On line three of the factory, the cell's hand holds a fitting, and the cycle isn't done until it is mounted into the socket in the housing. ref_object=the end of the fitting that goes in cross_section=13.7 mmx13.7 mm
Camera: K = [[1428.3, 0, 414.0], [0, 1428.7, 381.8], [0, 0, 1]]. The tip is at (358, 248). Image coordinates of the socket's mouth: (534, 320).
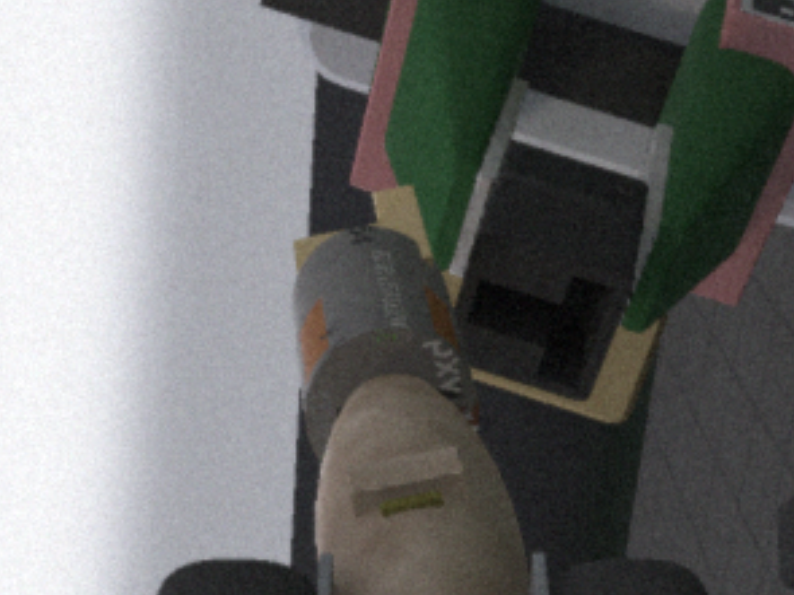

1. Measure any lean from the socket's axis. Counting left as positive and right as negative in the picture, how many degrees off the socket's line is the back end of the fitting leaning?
-19°
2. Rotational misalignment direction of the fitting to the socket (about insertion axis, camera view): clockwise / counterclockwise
counterclockwise
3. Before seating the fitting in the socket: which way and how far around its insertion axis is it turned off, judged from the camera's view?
counterclockwise 21°
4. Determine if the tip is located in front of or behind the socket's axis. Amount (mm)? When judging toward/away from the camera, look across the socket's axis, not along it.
in front, 3 mm
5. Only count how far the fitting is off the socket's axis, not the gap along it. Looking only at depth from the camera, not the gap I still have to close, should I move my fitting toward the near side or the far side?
Toward the far side.
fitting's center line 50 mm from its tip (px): (422, 561)
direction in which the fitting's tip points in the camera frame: [-0.14, -0.59, 0.80]
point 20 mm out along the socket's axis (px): (506, 427)
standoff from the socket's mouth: 3 mm
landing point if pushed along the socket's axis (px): (365, 233)
